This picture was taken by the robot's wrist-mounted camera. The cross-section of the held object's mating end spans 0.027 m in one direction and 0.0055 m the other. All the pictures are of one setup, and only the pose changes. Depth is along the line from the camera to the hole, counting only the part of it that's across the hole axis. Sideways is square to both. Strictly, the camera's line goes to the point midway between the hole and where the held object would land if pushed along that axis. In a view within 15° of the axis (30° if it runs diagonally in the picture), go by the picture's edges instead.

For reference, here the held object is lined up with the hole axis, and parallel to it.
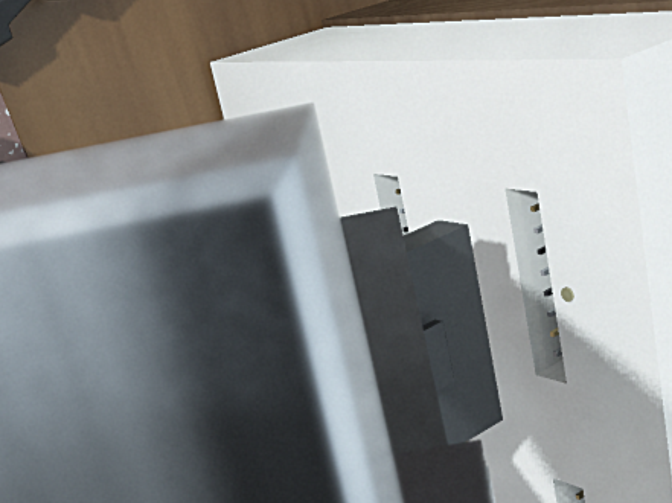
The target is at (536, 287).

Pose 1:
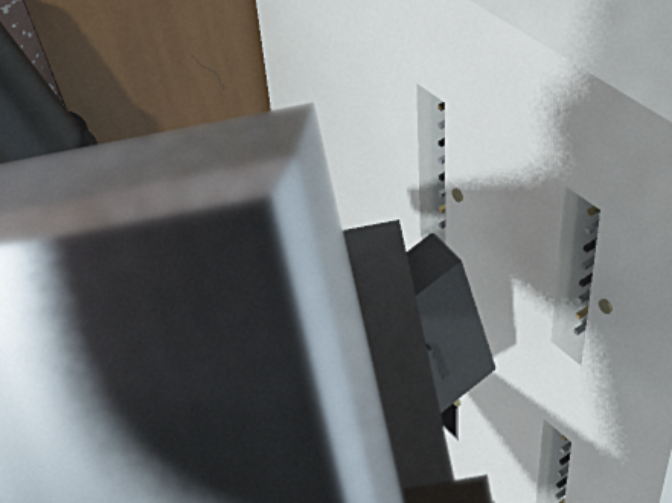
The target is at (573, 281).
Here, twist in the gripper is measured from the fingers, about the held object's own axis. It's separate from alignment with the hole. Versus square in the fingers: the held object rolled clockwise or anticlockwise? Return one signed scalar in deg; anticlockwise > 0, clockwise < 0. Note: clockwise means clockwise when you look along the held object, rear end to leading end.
-32.4
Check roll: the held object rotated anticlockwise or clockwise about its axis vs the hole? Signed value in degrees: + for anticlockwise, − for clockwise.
-4.3
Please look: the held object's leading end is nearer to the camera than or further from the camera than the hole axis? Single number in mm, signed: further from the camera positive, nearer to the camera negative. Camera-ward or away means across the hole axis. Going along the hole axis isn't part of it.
+3.0
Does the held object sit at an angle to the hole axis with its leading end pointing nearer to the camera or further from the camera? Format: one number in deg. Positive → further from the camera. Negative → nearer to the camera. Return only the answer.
-16.1
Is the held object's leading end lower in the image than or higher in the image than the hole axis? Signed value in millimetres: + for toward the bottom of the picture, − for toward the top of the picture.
-4.5
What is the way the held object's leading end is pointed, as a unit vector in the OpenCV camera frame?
[0.78, -0.61, 0.14]

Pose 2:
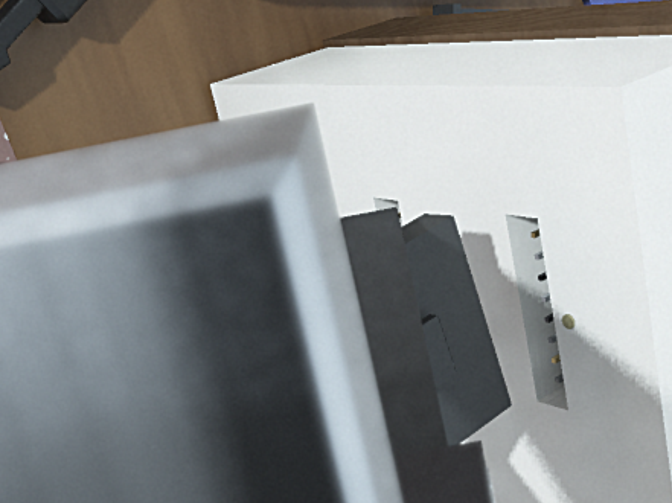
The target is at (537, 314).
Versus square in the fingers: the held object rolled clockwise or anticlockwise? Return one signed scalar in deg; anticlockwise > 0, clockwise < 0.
+3.2
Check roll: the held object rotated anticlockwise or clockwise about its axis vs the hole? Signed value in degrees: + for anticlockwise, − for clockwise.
+2.7
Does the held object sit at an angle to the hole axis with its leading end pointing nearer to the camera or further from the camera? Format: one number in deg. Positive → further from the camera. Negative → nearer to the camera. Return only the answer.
-2.5
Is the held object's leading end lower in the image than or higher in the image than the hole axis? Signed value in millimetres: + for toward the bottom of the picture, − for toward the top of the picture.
-4.5
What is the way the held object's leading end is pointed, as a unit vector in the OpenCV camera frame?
[0.73, -0.47, 0.50]

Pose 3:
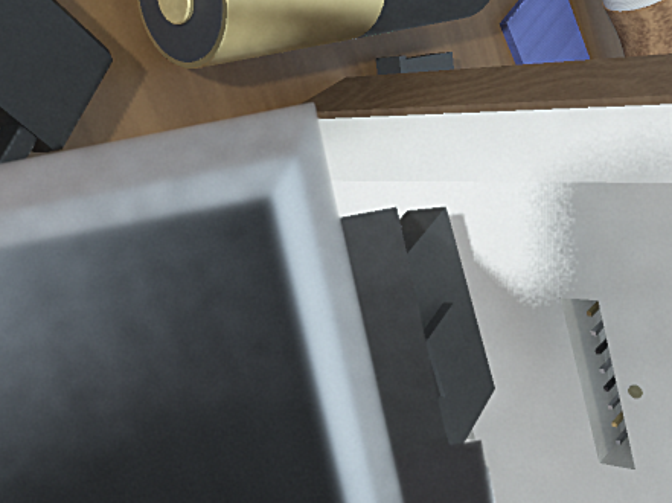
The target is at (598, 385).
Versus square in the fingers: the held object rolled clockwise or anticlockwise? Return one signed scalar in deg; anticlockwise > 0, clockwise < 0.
+2.2
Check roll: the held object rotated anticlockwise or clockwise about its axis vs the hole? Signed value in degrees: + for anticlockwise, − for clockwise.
0.0
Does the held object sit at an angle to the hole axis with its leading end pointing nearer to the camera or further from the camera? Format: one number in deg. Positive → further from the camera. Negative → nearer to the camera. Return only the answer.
+11.7
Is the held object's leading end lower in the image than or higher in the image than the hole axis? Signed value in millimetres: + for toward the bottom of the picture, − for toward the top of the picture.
-21.7
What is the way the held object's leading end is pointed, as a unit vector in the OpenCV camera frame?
[0.38, -0.50, 0.78]

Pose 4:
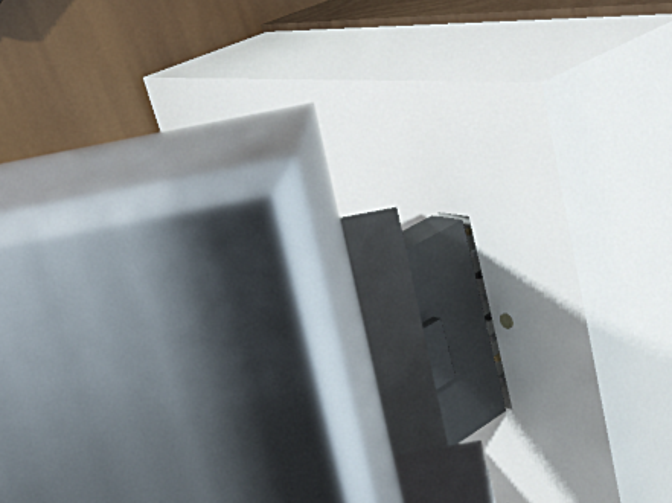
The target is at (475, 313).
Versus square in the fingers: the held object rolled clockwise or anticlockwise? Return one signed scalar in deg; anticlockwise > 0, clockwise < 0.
0.0
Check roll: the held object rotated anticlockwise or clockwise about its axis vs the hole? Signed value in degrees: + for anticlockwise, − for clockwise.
0.0
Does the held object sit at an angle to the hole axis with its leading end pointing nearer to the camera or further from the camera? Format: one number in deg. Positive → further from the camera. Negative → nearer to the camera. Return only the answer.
+0.3
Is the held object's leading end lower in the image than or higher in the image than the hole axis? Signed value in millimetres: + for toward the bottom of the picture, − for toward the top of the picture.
-0.1
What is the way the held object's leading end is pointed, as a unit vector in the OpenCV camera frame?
[0.74, -0.43, 0.53]

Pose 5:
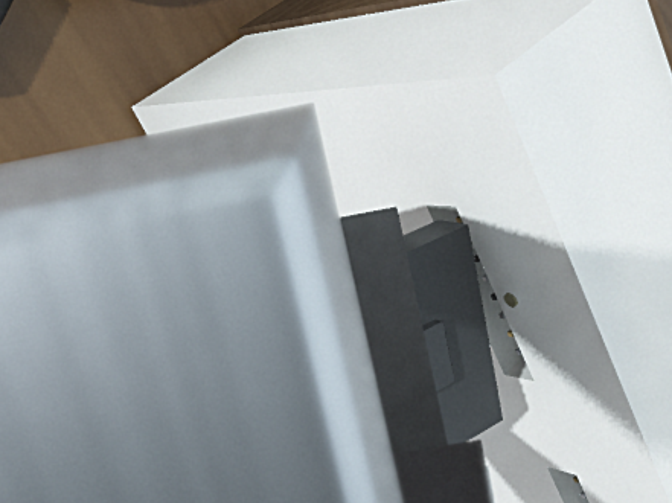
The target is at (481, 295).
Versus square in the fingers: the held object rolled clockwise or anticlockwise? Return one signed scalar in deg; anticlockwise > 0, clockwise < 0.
0.0
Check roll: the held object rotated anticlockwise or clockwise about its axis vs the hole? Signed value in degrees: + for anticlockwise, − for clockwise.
-4.0
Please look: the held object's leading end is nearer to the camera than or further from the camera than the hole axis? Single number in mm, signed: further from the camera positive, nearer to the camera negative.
-0.8
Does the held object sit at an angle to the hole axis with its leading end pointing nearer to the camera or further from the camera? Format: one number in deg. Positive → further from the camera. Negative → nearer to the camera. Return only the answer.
+7.7
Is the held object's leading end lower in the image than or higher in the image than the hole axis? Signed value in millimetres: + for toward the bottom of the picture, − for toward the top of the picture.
+1.8
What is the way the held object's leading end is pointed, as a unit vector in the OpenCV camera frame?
[0.75, -0.38, 0.54]

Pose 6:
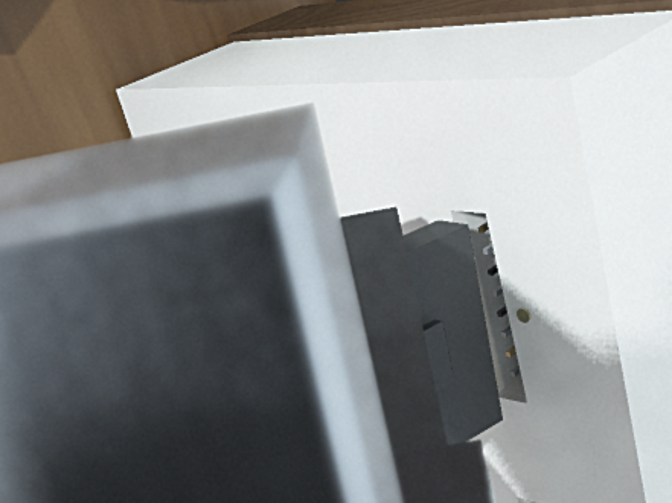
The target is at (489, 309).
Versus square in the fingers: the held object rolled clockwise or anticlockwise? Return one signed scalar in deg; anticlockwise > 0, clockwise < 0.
0.0
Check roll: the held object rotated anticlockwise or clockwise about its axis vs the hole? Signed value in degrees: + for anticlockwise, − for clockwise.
+0.2
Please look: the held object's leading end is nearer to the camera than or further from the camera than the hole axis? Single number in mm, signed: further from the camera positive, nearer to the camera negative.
+0.1
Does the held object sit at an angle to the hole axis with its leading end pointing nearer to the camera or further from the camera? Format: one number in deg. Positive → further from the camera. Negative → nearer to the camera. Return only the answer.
-3.4
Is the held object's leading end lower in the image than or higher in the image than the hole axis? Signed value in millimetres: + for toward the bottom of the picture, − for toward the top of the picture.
-0.1
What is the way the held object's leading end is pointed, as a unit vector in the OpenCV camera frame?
[0.75, -0.38, 0.54]

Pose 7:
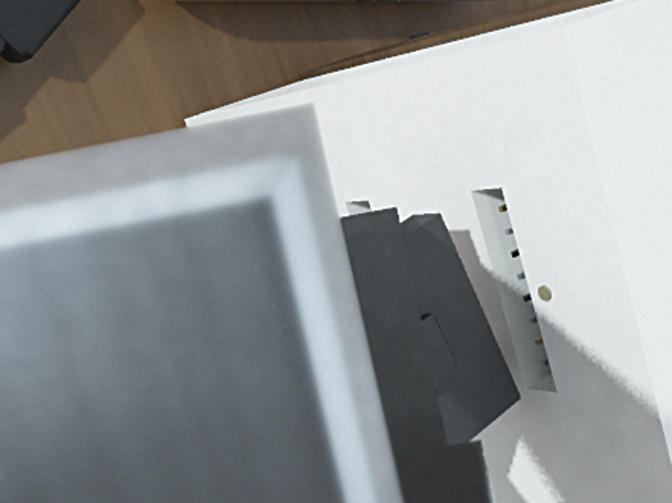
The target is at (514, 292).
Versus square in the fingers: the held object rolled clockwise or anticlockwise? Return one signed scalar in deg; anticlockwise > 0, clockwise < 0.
+8.5
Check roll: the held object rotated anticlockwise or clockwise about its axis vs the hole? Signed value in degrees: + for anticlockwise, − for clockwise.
+0.1
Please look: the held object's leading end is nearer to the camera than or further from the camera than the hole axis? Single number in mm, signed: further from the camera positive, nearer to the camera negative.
+3.6
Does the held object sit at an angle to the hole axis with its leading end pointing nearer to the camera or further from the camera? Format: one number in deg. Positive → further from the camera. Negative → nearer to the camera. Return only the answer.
-4.3
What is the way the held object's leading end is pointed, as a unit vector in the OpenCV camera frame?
[0.71, -0.52, 0.48]
